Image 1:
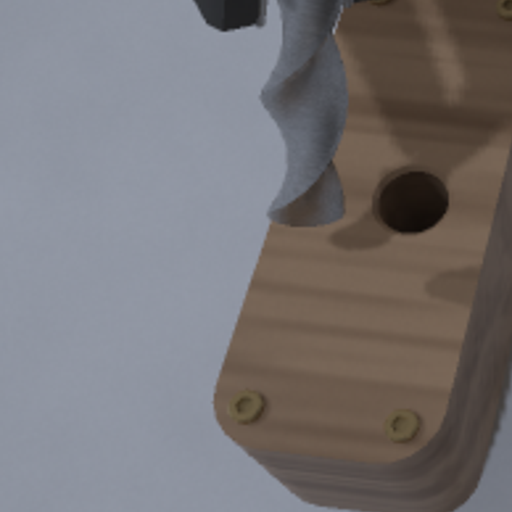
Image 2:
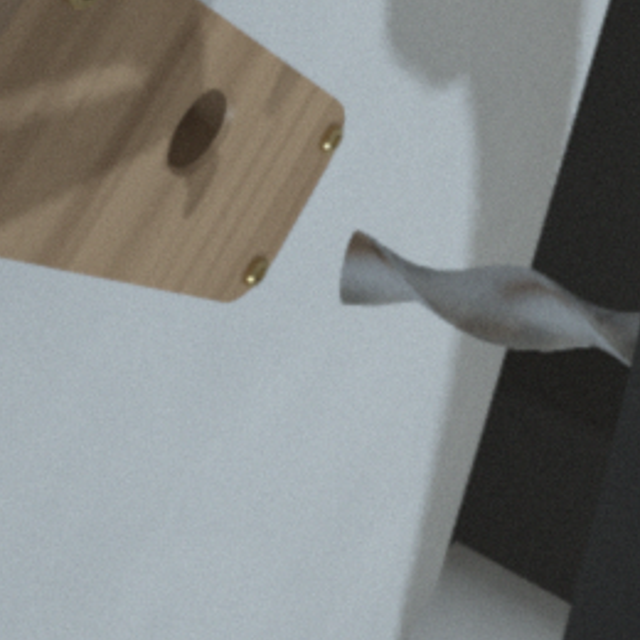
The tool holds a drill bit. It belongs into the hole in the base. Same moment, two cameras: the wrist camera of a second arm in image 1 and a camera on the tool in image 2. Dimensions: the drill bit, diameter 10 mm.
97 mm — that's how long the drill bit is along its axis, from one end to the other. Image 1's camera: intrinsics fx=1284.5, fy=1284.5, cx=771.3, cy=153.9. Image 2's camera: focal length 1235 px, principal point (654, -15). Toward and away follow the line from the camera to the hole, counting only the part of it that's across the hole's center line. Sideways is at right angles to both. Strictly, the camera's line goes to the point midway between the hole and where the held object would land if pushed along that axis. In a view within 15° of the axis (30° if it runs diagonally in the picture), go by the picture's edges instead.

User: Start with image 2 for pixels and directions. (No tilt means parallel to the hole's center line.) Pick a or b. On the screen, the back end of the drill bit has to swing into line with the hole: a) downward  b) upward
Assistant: a

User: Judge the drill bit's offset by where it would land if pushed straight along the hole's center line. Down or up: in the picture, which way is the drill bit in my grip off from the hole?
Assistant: down

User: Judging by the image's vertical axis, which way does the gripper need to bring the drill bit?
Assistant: Up

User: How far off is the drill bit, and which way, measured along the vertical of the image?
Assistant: 6.3 mm toward the bottom

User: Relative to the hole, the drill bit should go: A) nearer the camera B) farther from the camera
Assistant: A

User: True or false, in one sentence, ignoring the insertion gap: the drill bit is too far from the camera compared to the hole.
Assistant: True, it is too far from the camera.

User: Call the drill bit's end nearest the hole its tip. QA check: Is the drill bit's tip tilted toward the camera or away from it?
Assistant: The tip is tilted 10° away from the camera.

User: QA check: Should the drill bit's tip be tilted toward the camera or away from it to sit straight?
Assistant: The tip should be tilted 10° toward the camera.
